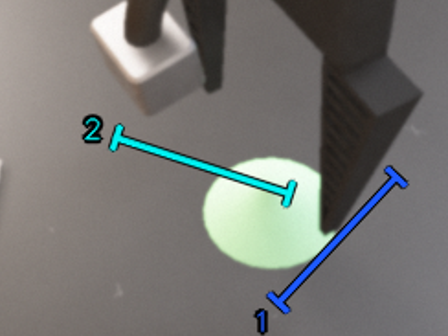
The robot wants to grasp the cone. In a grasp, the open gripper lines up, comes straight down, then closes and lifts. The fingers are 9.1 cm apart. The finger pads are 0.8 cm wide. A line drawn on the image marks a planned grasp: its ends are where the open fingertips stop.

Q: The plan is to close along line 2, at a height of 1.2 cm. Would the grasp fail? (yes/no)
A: yes
